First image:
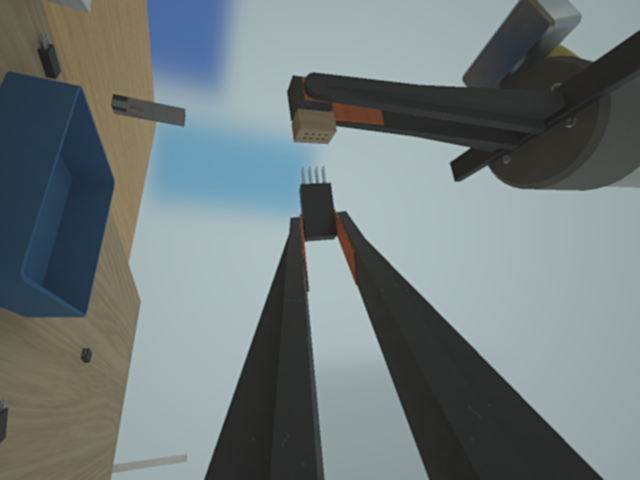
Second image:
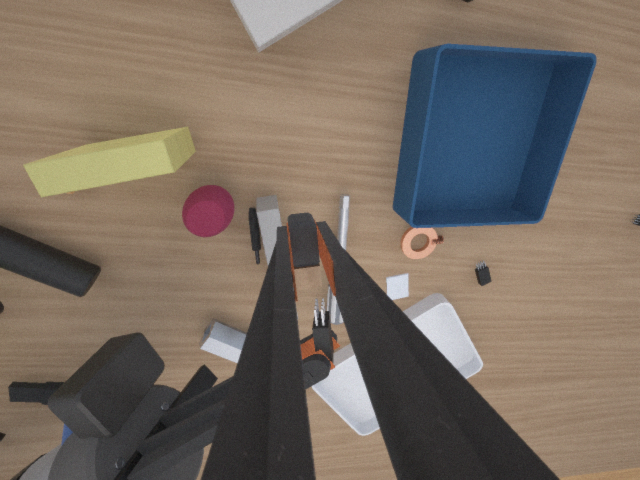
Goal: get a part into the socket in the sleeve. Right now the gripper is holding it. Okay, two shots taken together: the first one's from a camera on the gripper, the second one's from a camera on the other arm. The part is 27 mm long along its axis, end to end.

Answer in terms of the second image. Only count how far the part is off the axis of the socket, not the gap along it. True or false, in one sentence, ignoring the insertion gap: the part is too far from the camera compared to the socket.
True, it is too far from the camera.
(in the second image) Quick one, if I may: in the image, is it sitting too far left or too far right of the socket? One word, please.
right
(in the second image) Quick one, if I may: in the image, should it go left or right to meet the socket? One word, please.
left
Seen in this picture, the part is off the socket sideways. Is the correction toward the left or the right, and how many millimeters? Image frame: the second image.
Toward the left, 3 mm
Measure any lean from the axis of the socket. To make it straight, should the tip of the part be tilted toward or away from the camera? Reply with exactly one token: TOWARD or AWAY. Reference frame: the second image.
AWAY
